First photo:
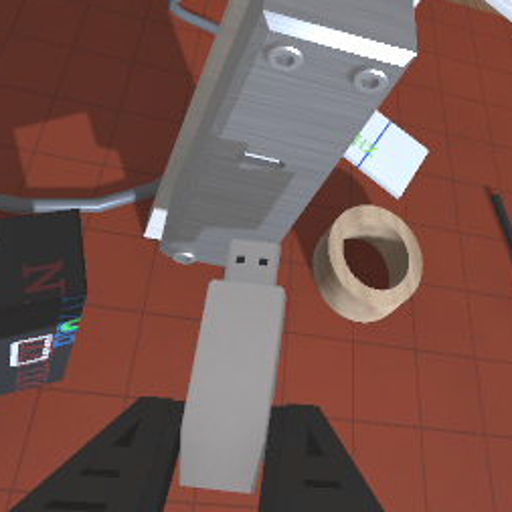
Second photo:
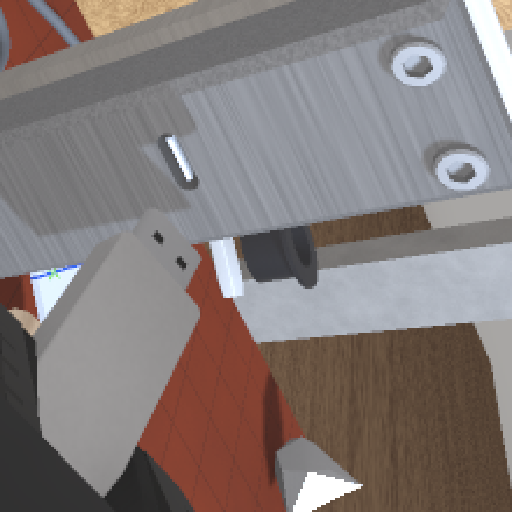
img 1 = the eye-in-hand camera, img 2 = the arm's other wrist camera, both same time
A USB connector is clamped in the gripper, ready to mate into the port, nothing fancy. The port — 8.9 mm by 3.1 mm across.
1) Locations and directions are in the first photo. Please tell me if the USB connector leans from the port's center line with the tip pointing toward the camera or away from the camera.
Toward
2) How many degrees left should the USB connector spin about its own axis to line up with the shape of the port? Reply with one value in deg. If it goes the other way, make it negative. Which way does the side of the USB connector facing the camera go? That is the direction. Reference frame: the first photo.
-19
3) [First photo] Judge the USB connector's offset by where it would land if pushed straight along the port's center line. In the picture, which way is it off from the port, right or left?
right
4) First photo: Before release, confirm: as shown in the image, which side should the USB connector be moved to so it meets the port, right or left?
Left
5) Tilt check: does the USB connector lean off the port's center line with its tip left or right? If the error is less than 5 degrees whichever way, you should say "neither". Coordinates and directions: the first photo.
neither
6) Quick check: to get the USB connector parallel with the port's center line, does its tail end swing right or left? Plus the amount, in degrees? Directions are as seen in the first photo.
Right, 2 degrees
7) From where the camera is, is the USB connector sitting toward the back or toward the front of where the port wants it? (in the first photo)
front
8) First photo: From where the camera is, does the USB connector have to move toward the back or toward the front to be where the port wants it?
back
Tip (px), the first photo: (256, 241)
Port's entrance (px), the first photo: (261, 161)
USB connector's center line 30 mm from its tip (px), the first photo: (220, 464)
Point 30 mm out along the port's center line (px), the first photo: (239, 332)
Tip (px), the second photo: (173, 235)
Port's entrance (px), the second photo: (178, 162)
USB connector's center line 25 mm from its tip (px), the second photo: (69, 410)
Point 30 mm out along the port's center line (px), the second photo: (112, 319)
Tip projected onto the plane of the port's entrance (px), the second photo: (202, 156)
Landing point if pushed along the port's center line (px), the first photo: (267, 151)
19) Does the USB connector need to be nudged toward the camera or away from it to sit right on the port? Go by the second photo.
Away from it
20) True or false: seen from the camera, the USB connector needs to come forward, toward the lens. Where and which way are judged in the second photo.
False
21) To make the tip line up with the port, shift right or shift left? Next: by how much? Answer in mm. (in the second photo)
Left, 3 mm
